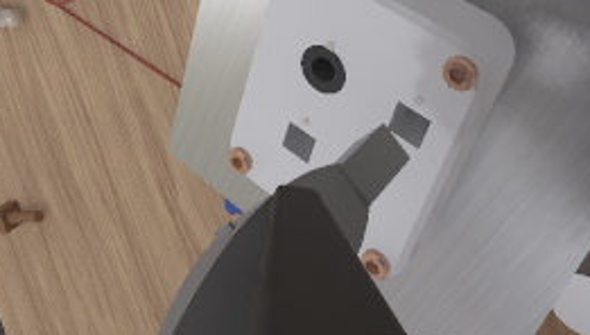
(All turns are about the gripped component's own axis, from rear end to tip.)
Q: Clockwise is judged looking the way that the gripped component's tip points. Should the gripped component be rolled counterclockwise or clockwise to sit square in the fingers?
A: Counterclockwise
